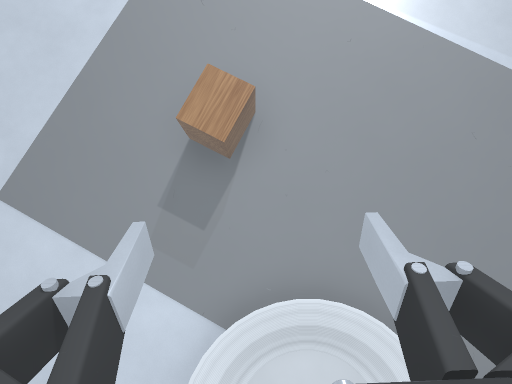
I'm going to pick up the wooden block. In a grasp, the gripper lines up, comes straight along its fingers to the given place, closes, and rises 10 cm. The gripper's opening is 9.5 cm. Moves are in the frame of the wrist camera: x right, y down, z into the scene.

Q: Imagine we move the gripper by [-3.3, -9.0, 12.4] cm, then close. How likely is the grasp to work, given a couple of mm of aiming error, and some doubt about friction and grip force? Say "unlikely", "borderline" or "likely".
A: likely
